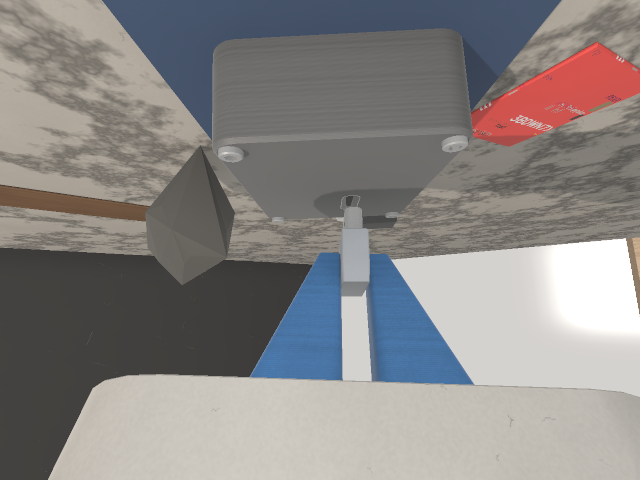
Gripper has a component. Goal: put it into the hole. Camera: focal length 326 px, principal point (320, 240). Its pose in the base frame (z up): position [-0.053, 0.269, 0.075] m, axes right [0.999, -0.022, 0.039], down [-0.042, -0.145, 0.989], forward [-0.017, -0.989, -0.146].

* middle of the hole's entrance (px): (349, 202)
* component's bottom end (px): (351, 218)
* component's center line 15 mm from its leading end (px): (352, 254)
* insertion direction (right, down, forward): [-0.04, -0.99, 0.15]
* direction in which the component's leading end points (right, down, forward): [0.01, -0.93, 0.36]
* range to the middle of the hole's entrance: 14.7 cm
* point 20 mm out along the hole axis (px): (352, 247)
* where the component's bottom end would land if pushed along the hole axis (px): (350, 195)
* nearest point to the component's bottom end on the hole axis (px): (351, 224)
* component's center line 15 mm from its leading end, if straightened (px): (353, 256)
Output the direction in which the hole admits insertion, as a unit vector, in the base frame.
[0.00, 0.00, -1.00]
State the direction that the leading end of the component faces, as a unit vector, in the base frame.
[0.04, -0.22, -0.98]
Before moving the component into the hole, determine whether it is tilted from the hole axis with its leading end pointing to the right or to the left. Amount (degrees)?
right, 1°
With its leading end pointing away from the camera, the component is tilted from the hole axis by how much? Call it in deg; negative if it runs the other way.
13
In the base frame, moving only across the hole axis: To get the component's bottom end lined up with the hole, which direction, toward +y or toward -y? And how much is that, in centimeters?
-y, 1.27 cm
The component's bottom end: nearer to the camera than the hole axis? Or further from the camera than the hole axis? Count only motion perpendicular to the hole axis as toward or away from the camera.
nearer
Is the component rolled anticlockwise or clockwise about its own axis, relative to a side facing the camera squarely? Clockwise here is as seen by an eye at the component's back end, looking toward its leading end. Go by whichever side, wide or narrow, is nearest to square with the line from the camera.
clockwise
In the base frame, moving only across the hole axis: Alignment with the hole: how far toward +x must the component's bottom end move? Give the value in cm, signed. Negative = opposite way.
0.06
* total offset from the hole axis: 1.27 cm
